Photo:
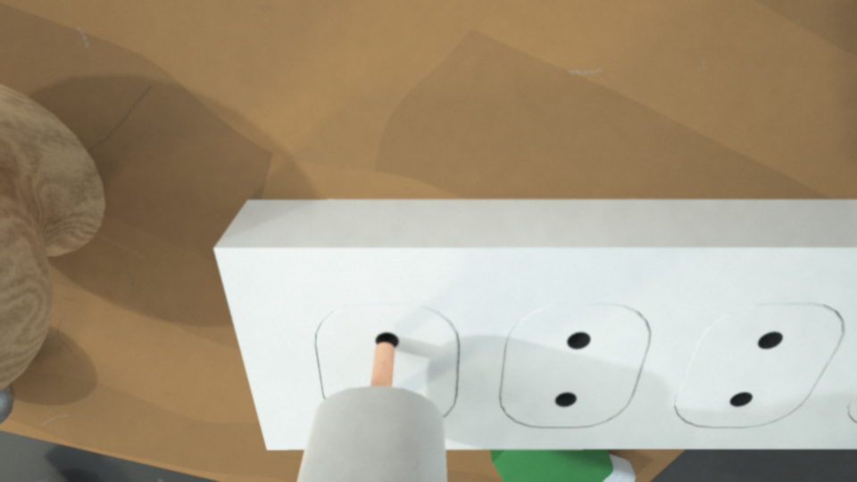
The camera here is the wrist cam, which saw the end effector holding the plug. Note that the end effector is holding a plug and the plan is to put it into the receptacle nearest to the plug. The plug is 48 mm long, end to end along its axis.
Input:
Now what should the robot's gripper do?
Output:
It's lined up and straight, so slide it straight in.
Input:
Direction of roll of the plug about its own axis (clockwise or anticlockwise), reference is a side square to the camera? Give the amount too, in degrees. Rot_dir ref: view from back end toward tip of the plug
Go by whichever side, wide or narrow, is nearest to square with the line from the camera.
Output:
anticlockwise, 6°
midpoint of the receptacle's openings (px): (388,371)
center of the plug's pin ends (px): (386,379)
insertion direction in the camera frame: [0.00, -0.51, 0.86]
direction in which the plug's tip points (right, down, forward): [0.00, -0.51, 0.86]
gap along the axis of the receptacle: 2.6 mm
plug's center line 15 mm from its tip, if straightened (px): (381,437)
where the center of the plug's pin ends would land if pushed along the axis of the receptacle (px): (387,371)
